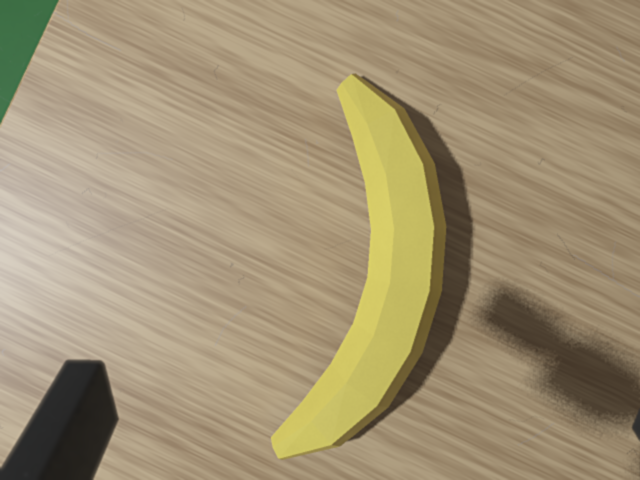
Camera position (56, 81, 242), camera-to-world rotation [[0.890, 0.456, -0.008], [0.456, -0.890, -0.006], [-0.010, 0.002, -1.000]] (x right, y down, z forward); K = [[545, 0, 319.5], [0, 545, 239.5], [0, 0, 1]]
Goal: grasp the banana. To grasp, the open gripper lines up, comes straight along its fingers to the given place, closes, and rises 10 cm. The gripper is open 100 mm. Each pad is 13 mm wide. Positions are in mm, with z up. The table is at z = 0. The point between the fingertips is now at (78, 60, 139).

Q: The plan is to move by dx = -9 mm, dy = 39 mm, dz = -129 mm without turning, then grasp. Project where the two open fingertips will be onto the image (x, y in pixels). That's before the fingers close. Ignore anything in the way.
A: (254, 215) and (489, 218)

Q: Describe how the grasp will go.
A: It's held firmly, and lifts cleanly.
